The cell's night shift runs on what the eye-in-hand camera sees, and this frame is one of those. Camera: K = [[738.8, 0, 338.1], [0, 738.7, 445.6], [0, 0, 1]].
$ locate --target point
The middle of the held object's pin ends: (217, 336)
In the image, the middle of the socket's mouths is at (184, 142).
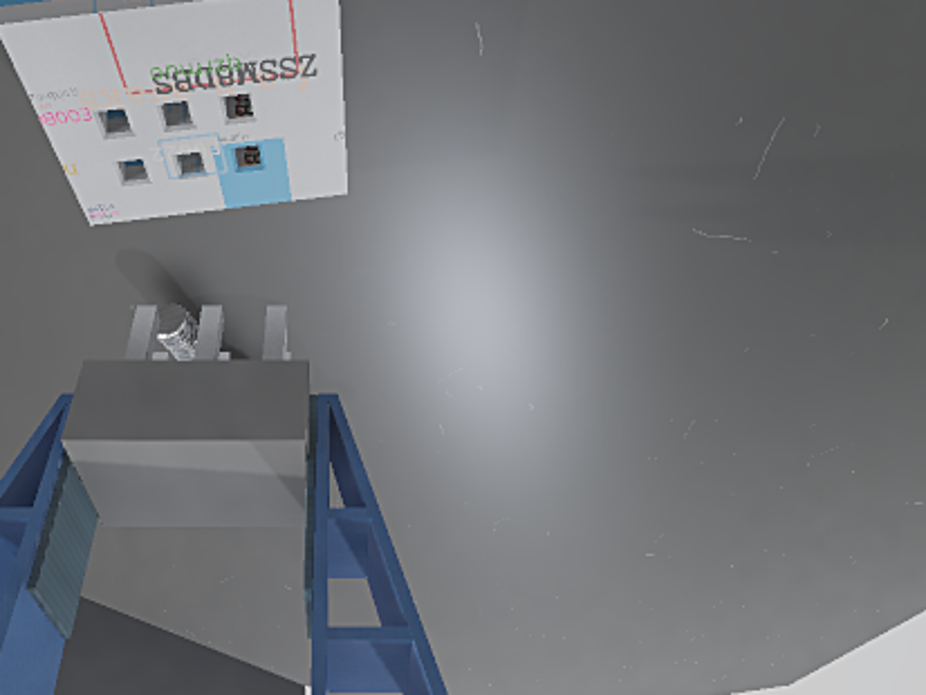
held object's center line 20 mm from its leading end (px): (206, 416)
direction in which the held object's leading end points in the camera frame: [0.00, -0.79, 0.61]
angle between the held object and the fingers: 0°
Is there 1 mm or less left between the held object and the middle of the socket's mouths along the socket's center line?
no
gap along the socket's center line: 38.5 mm
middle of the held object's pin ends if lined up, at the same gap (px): (188, 293)
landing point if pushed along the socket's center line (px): (209, 192)
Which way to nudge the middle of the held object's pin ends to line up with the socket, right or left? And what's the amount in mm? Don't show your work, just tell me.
4.9 mm left
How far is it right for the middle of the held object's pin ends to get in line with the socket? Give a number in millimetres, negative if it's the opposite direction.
-4.9
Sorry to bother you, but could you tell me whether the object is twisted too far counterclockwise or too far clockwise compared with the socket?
Clockwise
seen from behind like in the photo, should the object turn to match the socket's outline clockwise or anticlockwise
anticlockwise
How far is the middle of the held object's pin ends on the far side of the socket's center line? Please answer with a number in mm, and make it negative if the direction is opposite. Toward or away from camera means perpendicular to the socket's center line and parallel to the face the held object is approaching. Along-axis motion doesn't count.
12.9
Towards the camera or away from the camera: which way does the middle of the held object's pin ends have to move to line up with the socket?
towards
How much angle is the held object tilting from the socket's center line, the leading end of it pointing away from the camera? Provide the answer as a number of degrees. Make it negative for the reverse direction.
9
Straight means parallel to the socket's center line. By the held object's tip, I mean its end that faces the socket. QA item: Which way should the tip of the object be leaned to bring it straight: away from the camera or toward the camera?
The tip should be leaned 9° toward the camera.
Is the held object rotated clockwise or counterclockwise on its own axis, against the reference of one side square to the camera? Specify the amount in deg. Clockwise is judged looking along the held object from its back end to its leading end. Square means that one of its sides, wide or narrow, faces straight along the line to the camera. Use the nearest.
13° counterclockwise
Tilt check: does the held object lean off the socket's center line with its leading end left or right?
right
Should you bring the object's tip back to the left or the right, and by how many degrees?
The left, 8°
